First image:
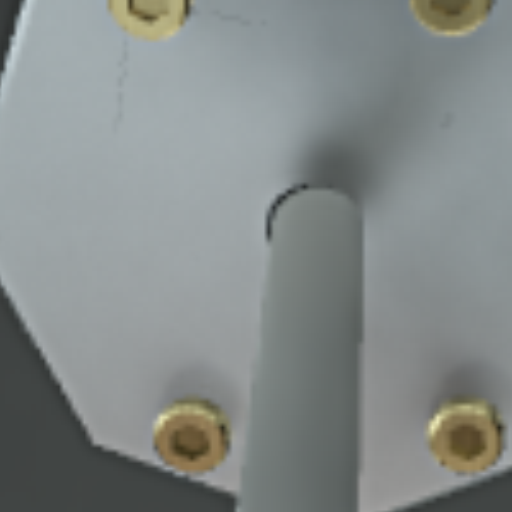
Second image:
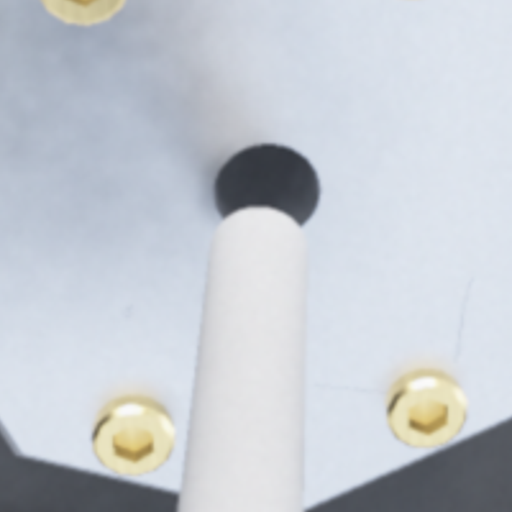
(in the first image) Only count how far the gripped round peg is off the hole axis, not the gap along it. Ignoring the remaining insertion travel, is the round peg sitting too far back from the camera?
No.
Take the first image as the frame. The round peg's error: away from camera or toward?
Toward the camera.
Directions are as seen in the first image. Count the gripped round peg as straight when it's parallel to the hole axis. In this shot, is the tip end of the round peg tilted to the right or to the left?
It's tilted to the left.
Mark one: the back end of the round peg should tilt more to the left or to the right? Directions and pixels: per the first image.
left
